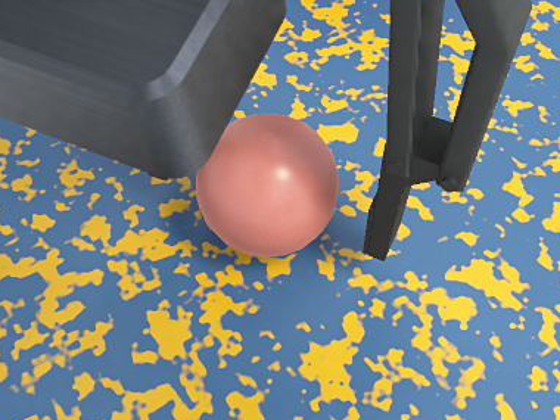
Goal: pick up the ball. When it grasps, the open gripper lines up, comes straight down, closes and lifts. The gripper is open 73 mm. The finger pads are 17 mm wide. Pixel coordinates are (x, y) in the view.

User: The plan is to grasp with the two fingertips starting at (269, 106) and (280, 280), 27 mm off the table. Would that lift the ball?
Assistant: Yes.
